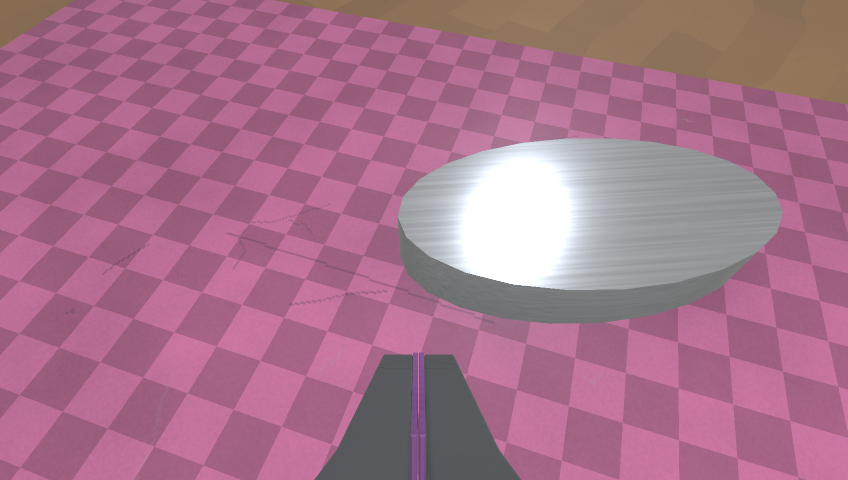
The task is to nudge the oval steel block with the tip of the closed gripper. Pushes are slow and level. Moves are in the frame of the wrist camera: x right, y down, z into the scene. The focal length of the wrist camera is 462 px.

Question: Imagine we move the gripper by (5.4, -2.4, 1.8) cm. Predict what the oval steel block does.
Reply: It slides, and turns counterclockwise by about 15° (seen from above).

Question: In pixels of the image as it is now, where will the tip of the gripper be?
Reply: (634, 271)

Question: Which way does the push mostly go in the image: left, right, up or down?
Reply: right

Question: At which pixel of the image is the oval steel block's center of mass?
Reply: (582, 225)

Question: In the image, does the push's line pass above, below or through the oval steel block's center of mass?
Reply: Below it
